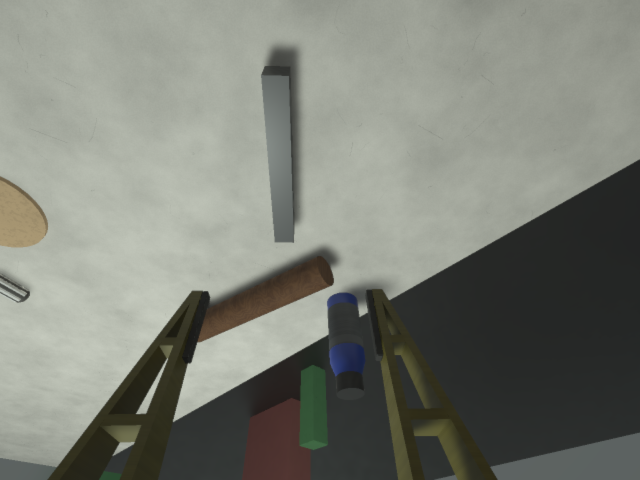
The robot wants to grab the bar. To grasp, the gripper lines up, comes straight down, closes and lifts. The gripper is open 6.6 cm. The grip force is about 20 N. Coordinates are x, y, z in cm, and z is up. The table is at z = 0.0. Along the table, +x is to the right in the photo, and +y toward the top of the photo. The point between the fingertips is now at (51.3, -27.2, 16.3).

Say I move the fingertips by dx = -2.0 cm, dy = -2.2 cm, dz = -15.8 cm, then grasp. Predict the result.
It's held firmly, and lifts cleanly.
